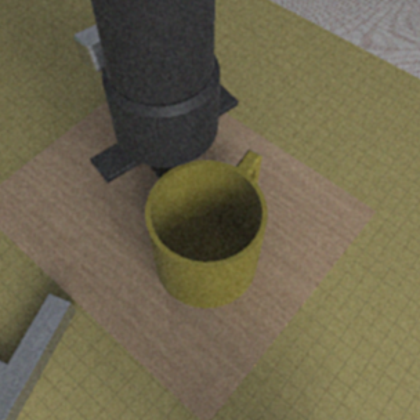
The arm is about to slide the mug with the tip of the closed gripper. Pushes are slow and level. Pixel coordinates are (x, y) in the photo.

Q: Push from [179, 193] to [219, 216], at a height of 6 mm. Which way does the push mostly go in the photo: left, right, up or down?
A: right

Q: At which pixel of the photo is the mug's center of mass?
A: [210, 234]

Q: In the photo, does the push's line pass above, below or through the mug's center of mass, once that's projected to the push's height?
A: Above it

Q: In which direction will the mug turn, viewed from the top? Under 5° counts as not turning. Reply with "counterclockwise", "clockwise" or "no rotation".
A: clockwise
